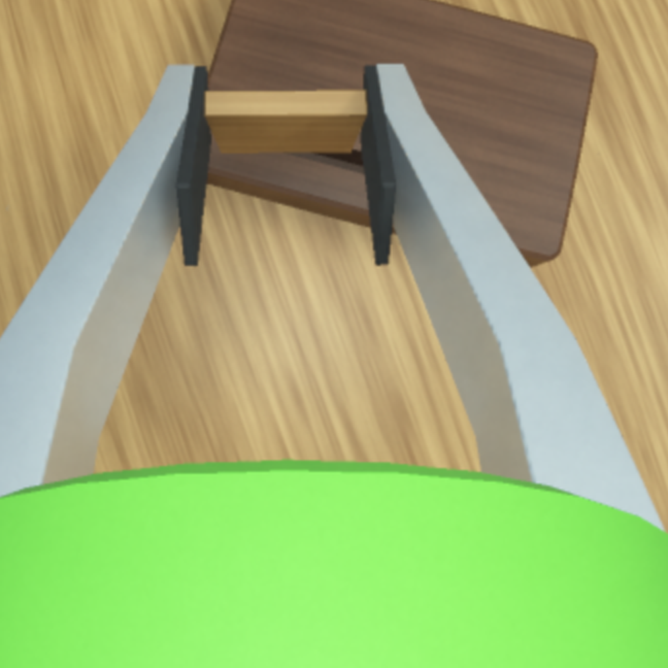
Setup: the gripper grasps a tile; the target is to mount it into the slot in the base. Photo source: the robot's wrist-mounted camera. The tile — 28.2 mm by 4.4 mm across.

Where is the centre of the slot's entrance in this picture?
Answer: [318, 150]
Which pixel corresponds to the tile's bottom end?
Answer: [285, 143]
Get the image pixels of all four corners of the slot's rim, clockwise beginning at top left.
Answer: [259, 124], [382, 156], [376, 177], [253, 144]
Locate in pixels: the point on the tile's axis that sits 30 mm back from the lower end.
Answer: [285, 114]
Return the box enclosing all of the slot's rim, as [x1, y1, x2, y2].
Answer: [253, 124, 382, 177]
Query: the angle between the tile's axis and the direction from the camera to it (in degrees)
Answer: 10 degrees
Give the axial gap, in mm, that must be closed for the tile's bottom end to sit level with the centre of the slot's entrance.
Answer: Can't tell exactly when looking along the axis: roughly 0 to 13 mm. A look from the side would help.
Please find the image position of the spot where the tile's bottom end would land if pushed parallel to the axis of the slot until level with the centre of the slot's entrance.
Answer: [286, 151]
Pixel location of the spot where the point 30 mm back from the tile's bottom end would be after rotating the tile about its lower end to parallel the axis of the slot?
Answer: [282, 106]
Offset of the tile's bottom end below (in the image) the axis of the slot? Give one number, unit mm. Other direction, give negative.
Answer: 0.0
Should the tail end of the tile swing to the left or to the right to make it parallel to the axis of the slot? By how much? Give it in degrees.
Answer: left, 1 degree
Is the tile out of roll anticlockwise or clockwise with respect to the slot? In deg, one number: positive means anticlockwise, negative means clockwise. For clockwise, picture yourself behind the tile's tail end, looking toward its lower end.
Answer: +16
